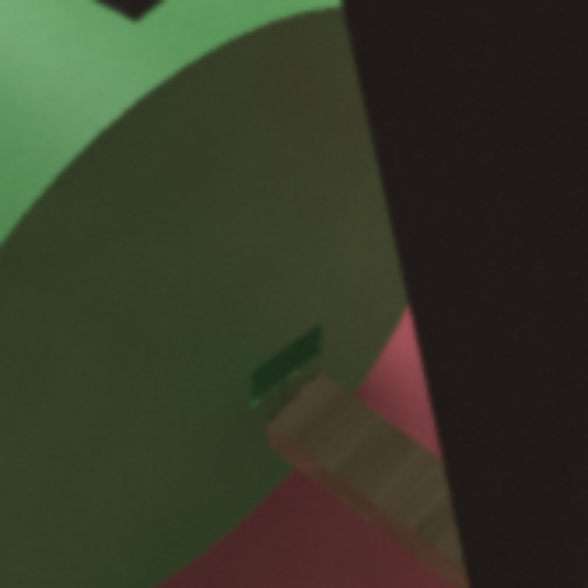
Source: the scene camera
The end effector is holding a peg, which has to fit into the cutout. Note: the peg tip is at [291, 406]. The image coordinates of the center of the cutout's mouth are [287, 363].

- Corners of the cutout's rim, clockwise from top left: [253, 372], [321, 323], [320, 355], [253, 404]
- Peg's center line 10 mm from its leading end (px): [372, 466]
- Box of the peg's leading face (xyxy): [266, 375, 315, 437]
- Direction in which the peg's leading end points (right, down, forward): [-0.74, -0.56, 0.37]
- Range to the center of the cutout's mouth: 21.0 cm
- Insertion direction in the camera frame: [-0.67, -0.59, 0.46]
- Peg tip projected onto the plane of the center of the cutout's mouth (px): [272, 390]
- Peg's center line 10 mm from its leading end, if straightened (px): [365, 469]
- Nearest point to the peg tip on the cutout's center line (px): [306, 379]
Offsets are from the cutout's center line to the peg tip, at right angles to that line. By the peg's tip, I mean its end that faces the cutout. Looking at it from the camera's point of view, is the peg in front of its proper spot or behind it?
behind
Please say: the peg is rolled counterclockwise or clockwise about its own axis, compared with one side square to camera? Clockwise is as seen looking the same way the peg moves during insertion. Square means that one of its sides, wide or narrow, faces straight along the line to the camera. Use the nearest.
Clockwise
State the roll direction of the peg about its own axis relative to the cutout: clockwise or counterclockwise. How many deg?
2° counterclockwise
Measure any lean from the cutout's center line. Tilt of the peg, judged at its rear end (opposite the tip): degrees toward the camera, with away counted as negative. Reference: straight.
-5°
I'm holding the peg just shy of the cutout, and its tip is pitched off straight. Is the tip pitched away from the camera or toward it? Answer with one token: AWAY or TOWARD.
TOWARD
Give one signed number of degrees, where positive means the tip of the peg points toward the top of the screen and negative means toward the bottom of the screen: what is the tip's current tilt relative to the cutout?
-3
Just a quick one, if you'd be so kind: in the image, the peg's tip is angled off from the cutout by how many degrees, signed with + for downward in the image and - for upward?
+3°
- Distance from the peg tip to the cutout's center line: 3.1 mm
